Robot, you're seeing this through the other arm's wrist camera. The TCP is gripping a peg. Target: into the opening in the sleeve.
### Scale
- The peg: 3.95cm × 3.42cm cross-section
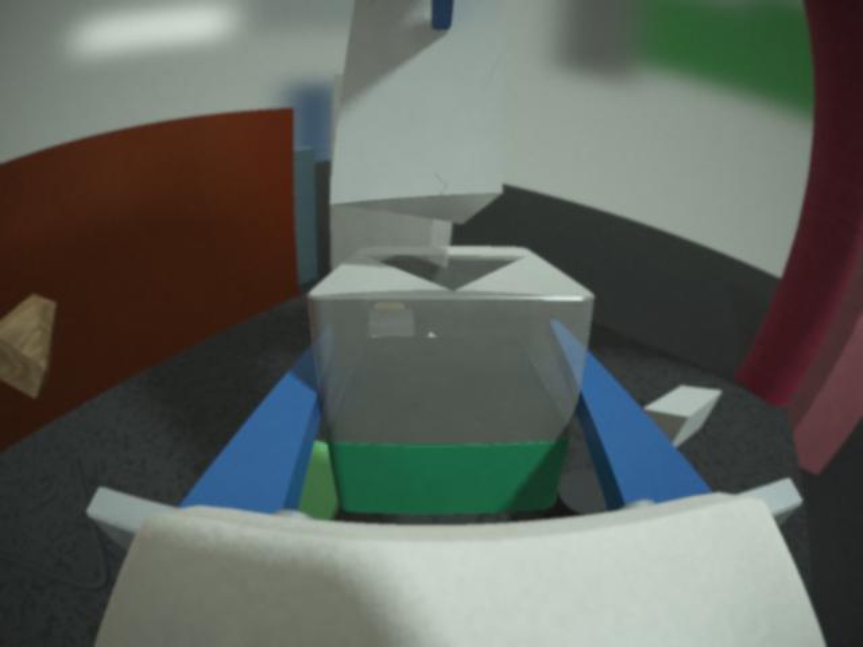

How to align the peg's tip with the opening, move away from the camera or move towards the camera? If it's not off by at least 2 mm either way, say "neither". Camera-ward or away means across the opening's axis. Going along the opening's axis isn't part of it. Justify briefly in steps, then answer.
Tip at (429, 207), opening at (447, 263)
Gap along the axis ≈ 13.1 mm
Pushed straight in, it lands at (429, 263)
Its miss has a component of 0.0 px away from the camera
Scale that way ≈ 0.78 px/mm
Offset = 0.0 / 0.78 = 0.0 mm
=> neither

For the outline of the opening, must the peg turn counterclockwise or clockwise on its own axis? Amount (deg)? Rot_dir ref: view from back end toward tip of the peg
Clockwise, 36°

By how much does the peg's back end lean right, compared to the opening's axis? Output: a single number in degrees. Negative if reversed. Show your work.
Tip at (429, 207)
30 mm back along its center line: (434, 92)
If it were straight, that would be at (429, 81)
The difference has a component of 4.9 px right
At about 4.26 px/mm, that's 4.9 / 4.26 = 1.2 mm
Its back end leans asin(1.2 / 30) = 2° that way, so its tip points left
=> 2

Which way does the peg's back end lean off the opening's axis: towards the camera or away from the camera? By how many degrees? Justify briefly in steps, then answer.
If it were straight, the peg would be seen about 88° from end-on
It's seen about 101° from end-on
Its back end leans 101 - 88 = 13° away from the camera, so its tip points towards the camera
=> Away, 13°

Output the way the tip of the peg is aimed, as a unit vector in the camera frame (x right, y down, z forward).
[-0.04, 0.99, 0.10]

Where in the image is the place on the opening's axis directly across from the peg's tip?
(447, 208)
